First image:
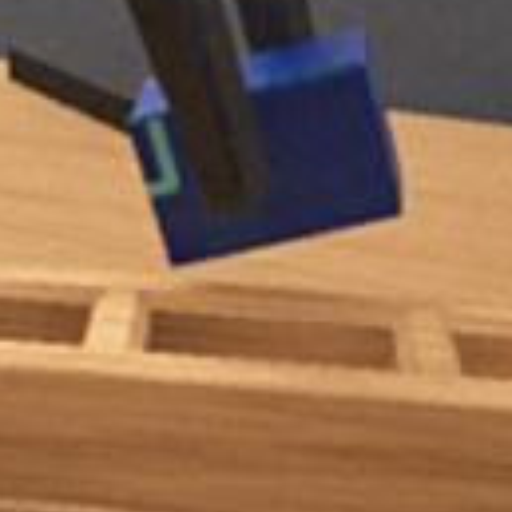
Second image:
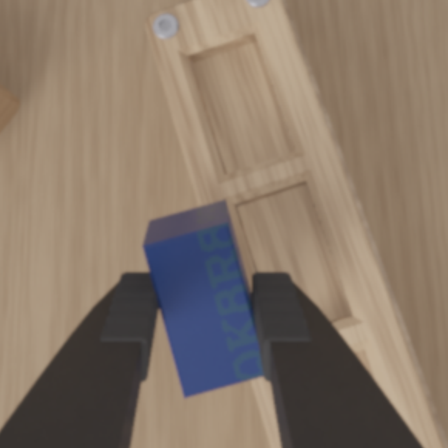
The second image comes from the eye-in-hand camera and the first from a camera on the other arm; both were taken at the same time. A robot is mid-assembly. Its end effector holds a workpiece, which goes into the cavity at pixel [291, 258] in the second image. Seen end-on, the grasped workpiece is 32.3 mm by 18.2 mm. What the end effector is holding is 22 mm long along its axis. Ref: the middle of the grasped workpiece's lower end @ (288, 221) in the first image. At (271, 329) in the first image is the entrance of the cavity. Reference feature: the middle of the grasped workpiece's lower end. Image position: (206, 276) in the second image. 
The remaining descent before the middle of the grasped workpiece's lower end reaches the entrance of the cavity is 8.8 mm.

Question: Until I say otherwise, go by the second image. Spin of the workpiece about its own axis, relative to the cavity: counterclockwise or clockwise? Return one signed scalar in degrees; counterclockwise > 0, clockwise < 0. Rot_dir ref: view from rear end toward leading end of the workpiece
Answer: -3

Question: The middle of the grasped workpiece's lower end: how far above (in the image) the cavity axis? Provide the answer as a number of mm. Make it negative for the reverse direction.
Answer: -4.2

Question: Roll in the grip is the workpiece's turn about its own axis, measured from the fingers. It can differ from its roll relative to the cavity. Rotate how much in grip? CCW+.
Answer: -15°

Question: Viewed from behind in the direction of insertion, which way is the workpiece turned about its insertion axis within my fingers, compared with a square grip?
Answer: Anticlockwise

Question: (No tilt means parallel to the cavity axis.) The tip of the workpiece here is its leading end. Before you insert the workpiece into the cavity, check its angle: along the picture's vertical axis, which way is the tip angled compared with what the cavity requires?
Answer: Up

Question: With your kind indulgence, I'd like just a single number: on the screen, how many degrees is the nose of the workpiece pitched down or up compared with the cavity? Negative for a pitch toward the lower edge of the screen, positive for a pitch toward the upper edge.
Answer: +18°

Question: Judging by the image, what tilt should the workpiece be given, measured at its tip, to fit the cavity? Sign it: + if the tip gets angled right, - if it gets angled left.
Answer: 8°
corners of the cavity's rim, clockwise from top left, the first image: (150, 295), (394, 313), (404, 366), (141, 346)
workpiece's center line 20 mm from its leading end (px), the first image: (250, 87)
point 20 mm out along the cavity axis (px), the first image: (283, 183)
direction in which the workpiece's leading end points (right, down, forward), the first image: [0.30, 0.90, 0.30]
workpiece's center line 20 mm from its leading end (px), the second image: (206, 307)
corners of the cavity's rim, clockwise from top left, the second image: (233, 203), (305, 179), (353, 316), (276, 341)
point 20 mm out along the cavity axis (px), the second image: (287, 256)
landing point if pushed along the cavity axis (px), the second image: (211, 276)
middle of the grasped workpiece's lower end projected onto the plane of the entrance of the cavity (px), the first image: (283, 280)
